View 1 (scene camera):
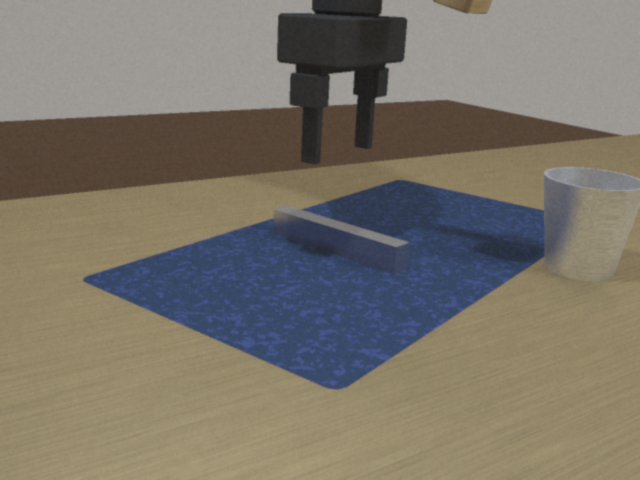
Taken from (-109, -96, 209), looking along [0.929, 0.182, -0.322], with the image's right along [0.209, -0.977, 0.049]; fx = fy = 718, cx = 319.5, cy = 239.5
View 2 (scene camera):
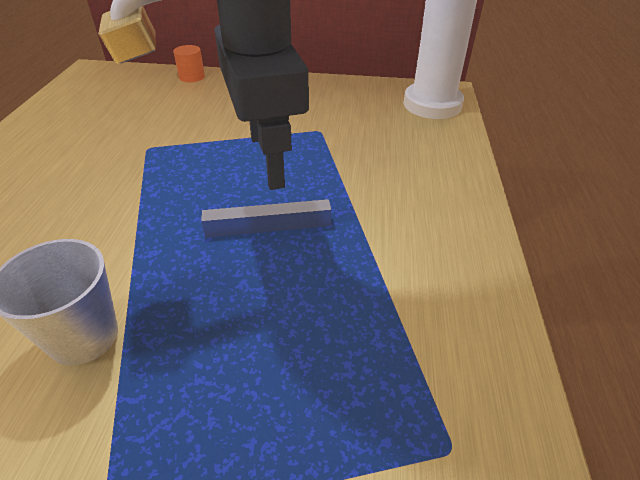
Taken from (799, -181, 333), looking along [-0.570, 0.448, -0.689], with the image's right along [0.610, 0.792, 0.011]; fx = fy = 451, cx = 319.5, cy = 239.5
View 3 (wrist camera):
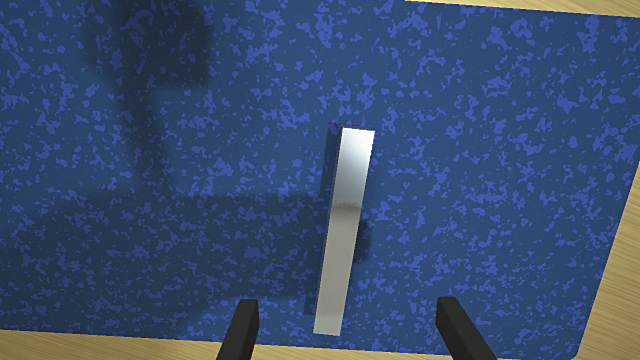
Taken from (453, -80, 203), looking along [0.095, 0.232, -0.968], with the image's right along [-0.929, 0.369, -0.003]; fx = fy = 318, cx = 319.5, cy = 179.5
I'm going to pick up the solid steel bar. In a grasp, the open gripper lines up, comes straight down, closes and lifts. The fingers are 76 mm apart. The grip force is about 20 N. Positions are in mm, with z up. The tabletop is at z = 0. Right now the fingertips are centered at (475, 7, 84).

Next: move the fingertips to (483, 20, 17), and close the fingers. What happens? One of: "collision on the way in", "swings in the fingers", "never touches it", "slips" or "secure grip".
secure grip

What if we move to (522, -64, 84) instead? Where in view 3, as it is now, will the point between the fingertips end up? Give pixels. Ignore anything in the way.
(171, 203)

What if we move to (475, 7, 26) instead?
(339, 249)
